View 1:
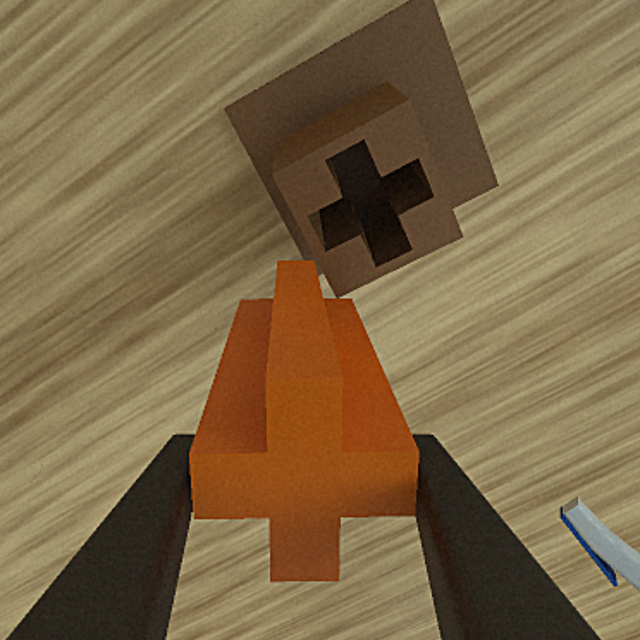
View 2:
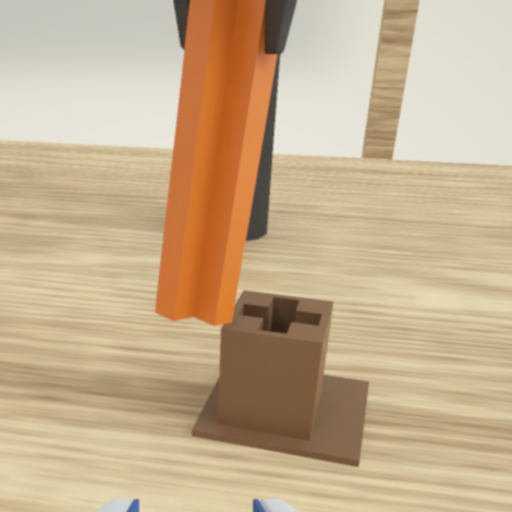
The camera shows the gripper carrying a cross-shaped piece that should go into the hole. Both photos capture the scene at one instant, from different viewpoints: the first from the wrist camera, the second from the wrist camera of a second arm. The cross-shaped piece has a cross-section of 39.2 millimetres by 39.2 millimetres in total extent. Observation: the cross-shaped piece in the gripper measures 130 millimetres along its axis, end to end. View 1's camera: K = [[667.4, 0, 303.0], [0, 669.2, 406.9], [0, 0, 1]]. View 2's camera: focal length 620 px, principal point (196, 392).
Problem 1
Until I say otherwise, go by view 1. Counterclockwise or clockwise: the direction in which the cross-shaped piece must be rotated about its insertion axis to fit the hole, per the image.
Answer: counterclockwise
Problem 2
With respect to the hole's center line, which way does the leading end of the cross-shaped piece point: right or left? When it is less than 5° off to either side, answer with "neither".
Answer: neither
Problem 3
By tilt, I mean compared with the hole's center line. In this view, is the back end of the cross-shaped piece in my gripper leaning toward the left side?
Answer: No
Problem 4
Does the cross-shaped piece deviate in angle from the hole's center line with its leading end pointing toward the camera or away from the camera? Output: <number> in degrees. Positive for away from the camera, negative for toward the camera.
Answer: 10
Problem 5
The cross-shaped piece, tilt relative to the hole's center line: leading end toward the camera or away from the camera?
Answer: away
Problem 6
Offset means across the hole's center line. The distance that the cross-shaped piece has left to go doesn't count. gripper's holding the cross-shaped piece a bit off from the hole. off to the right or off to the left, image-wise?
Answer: to the left
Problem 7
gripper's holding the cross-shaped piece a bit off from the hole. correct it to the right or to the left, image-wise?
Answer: to the right
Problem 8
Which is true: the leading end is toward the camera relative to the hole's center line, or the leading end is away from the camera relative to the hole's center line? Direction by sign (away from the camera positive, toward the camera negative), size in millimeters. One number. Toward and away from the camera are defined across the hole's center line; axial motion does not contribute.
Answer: 32
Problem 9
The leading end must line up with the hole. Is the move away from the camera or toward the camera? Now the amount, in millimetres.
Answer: 32 mm toward
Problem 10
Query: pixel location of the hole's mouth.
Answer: (370, 206)
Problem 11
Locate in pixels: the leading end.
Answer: (296, 316)
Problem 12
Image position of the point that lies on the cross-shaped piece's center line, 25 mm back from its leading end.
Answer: (297, 333)
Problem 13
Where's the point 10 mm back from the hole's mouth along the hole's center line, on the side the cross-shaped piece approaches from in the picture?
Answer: (373, 214)
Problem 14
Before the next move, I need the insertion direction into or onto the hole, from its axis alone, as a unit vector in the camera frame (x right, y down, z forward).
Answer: [-0.02, -0.52, 0.86]
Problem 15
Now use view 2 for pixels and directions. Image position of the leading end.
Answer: (192, 311)
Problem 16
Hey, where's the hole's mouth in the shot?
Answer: (279, 314)
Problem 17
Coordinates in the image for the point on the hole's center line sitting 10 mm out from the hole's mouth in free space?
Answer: (281, 295)
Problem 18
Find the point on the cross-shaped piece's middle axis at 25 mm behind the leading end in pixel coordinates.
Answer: (200, 260)
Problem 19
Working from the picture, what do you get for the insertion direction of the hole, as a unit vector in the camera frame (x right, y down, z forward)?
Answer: [-0.01, 0.84, 0.54]
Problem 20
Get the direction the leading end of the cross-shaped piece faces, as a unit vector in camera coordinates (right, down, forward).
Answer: [-0.14, 0.90, 0.42]
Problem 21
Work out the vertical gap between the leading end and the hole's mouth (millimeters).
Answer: 6
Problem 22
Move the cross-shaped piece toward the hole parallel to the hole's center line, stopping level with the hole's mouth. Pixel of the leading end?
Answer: (192, 321)
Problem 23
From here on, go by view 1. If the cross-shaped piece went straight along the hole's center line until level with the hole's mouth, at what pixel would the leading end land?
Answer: (296, 310)
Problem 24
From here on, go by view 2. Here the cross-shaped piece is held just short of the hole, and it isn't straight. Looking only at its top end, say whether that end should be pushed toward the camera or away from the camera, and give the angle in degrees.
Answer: Toward the camera, 8°
